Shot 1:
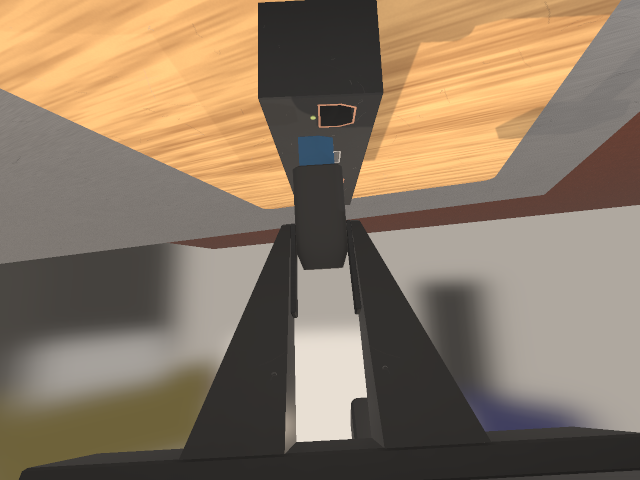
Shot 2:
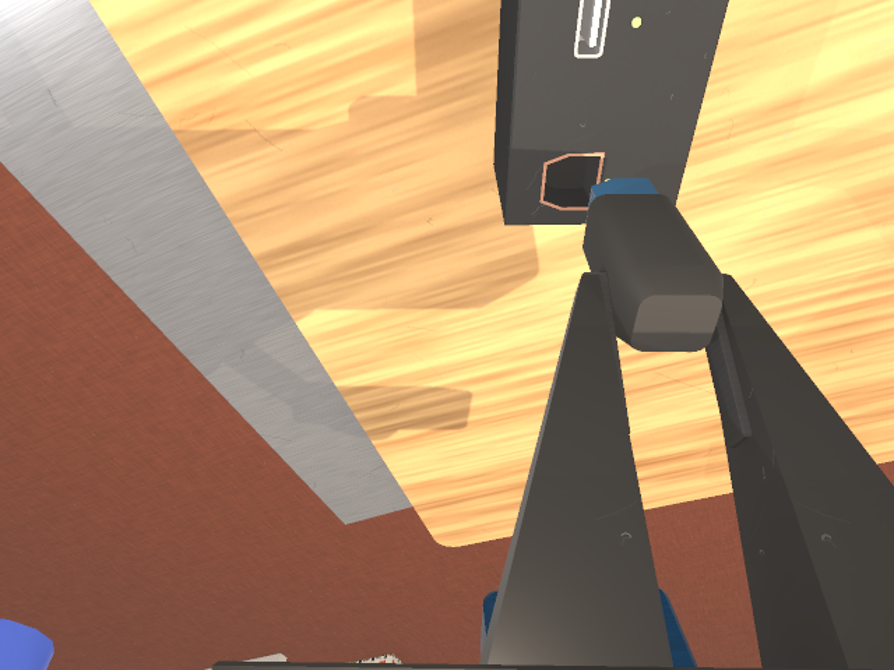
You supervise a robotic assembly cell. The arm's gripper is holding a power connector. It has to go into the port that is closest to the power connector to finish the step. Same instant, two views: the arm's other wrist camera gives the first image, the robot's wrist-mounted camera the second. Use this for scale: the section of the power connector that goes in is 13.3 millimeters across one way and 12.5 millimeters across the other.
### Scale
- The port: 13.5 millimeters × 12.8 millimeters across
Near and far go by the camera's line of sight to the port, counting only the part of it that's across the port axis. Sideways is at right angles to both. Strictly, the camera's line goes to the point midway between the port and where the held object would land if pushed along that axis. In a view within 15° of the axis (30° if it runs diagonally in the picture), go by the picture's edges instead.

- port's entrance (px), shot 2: (570, 182)
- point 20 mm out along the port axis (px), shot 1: (338, 164)
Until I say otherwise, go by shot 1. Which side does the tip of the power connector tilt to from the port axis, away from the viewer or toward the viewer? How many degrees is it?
2° toward
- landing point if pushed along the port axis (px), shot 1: (314, 116)
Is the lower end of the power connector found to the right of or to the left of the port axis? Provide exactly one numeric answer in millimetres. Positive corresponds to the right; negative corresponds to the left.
-8.4
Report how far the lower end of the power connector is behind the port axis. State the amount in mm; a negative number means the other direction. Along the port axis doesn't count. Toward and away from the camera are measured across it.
-0.5
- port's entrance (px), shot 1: (336, 116)
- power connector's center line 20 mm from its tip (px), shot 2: (636, 246)
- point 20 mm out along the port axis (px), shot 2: (586, 221)
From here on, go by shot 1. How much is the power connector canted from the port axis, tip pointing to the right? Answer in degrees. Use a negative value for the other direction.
-1
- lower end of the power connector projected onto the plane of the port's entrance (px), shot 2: (604, 183)
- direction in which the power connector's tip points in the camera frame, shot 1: [-0.06, -0.99, 0.12]
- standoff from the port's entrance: 11.4 mm
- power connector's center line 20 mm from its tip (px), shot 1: (318, 194)
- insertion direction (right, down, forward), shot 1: [-0.03, -0.99, 0.16]
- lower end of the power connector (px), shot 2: (615, 204)
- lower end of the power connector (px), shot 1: (315, 143)
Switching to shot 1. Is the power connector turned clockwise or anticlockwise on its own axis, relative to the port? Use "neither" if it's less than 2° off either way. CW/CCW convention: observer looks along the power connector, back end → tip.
neither
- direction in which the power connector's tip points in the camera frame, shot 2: [0.01, -0.60, 0.80]
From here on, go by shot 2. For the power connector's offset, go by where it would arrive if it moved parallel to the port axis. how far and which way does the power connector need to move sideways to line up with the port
7.2 mm left
